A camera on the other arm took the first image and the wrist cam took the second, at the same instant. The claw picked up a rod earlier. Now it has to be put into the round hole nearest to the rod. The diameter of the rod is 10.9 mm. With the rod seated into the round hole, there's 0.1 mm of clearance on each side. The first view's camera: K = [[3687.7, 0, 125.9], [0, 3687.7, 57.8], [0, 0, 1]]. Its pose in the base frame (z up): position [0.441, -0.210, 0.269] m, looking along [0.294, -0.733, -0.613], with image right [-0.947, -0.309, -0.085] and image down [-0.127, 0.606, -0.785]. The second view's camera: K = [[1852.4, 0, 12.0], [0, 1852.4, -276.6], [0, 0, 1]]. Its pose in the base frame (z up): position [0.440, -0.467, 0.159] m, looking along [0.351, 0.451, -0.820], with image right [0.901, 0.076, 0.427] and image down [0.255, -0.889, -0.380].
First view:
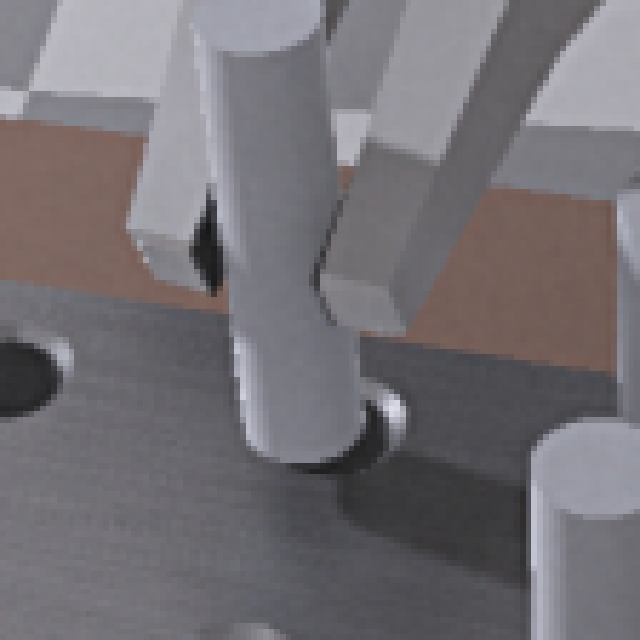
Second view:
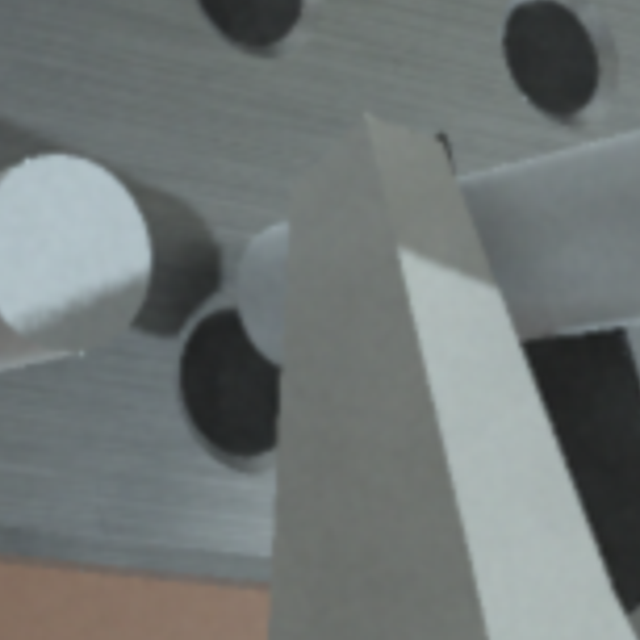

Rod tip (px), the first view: (304, 422)
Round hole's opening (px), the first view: (332, 423)
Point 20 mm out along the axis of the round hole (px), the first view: (320, 262)
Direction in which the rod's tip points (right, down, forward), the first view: [0.11, 0.79, 0.60]
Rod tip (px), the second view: (296, 297)
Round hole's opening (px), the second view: (249, 379)
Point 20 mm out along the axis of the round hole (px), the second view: (405, 352)
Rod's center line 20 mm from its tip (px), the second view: (467, 262)
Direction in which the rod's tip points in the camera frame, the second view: [-0.46, 0.37, 0.81]
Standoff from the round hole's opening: 5.3 mm
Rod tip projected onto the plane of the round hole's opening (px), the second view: (258, 305)
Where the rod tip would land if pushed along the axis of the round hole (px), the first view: (308, 464)
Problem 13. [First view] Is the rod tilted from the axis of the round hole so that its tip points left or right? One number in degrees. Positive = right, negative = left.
1.7
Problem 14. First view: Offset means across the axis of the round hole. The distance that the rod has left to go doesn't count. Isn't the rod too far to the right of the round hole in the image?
No
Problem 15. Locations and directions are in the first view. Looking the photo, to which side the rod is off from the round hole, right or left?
Left
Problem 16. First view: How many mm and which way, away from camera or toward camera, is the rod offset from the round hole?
5.1 mm toward the camera.
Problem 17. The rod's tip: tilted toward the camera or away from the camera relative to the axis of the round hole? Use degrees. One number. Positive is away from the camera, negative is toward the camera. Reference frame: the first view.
-0.8
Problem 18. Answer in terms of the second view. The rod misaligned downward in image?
No
